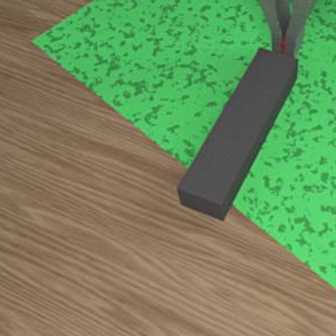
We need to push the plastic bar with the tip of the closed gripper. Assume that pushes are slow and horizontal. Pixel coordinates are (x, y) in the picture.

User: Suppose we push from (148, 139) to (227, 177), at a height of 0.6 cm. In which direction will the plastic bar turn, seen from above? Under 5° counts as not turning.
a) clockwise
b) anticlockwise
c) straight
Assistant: b
